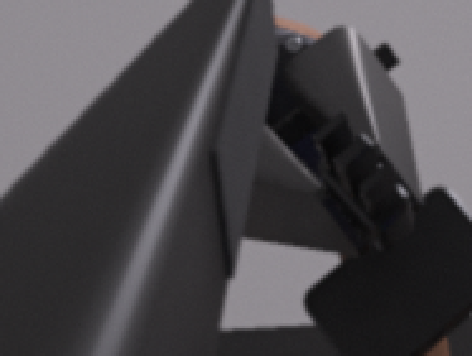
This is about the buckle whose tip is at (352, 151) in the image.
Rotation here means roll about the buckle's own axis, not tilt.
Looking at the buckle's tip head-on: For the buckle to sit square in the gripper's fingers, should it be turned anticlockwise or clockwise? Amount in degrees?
clockwise, 4 degrees
